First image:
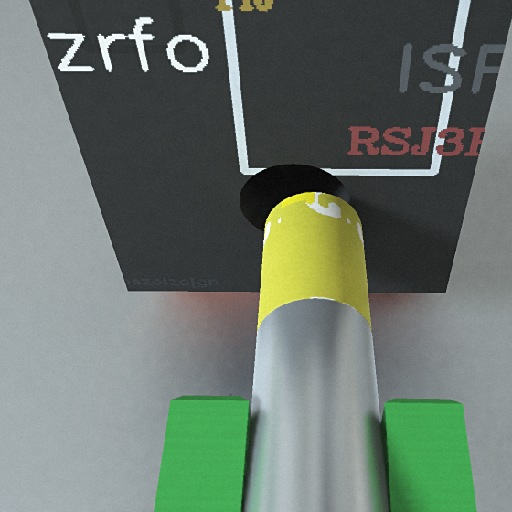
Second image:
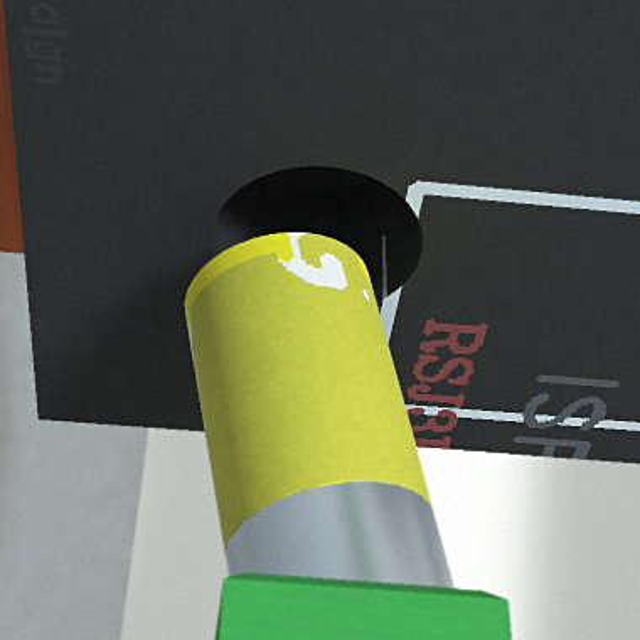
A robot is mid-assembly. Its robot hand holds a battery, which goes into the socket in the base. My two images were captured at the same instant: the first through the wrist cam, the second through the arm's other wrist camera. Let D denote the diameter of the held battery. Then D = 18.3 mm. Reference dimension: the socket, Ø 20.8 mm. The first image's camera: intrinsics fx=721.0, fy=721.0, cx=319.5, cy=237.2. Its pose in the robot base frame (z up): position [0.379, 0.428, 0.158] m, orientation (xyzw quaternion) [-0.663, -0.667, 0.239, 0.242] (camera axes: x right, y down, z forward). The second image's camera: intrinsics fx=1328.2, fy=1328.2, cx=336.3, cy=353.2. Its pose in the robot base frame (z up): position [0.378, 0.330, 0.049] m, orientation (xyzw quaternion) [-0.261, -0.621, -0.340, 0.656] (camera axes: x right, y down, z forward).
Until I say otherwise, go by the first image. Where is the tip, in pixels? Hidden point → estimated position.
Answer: [313, 230]
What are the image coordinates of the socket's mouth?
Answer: [294, 203]
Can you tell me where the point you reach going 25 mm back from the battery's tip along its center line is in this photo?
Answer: [314, 326]
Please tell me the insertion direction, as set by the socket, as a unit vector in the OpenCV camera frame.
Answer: [0.00, -0.77, 0.64]
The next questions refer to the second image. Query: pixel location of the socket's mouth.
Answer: [317, 245]
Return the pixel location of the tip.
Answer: [277, 294]
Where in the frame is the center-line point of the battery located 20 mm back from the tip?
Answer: [314, 463]
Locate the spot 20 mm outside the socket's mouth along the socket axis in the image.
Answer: [314, 407]
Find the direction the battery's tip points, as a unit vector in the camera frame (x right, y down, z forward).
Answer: [-0.19, -0.78, 0.59]
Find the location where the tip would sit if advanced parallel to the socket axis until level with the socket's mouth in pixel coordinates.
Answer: [278, 266]
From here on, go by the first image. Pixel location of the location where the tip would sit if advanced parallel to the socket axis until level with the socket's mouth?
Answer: [313, 216]
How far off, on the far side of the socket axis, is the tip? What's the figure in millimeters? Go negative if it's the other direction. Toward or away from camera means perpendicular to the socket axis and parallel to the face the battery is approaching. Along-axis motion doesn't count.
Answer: 3.4
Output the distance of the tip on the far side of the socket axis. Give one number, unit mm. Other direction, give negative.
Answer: 3.4
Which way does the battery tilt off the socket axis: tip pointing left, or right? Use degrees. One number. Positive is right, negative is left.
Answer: -1
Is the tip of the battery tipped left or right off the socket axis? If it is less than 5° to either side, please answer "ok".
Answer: ok
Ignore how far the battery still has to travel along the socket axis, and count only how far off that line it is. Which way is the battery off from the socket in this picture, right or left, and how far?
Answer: Right, 3.6 mm
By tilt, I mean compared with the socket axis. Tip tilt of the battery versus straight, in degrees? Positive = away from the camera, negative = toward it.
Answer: +11°
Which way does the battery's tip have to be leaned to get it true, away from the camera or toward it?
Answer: Toward
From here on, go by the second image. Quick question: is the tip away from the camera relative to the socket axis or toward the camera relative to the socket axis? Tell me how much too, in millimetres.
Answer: 3.3 mm away
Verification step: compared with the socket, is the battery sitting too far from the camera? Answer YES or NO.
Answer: YES
